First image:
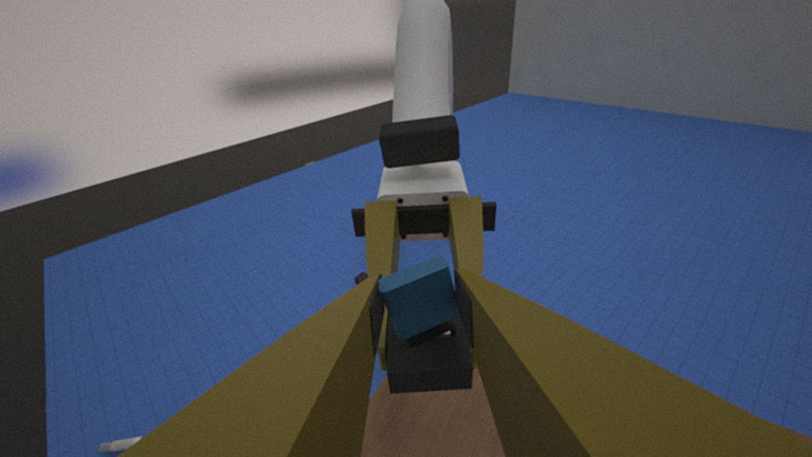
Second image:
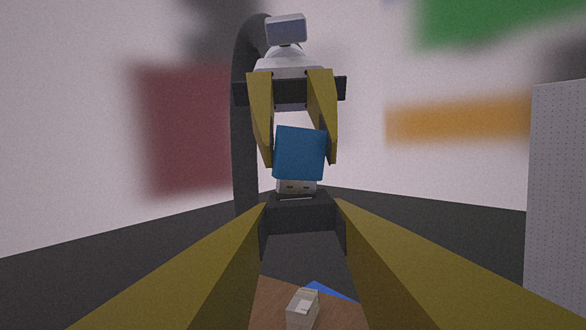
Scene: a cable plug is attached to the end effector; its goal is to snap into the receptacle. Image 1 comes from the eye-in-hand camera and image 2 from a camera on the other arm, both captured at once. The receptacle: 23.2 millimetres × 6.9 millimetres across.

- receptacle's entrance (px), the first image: [430, 332]
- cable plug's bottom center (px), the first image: [430, 333]
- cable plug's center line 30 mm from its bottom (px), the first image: [416, 286]
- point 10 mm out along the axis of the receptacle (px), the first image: [430, 317]
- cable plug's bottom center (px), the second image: [295, 192]
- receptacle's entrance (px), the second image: [296, 197]
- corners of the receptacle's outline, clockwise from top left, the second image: [275, 197], [315, 194], [317, 197], [275, 200]
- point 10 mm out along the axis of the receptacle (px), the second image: [294, 180]
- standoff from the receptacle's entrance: 0.0023 m
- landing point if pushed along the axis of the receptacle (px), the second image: [295, 196]
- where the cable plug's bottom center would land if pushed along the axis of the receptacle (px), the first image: [431, 336]

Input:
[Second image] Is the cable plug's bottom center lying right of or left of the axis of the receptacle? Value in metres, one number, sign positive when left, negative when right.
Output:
0.0000

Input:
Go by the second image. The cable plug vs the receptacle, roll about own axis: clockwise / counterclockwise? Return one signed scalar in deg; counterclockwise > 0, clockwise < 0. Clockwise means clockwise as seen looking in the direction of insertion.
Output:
+16

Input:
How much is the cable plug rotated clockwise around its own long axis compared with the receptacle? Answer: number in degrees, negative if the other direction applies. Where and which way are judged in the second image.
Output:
-16

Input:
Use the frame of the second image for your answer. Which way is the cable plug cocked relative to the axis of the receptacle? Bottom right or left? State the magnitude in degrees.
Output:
left, 10 degrees

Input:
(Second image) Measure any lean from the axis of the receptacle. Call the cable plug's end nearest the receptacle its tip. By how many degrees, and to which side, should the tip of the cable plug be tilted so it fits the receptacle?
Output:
10° to the right

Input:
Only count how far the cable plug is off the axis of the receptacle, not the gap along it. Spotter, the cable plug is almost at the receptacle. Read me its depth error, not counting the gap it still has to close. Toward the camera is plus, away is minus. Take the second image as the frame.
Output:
-2.6 mm

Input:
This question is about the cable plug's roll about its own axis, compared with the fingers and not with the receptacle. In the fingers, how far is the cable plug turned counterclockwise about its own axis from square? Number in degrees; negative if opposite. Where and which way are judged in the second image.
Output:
+16
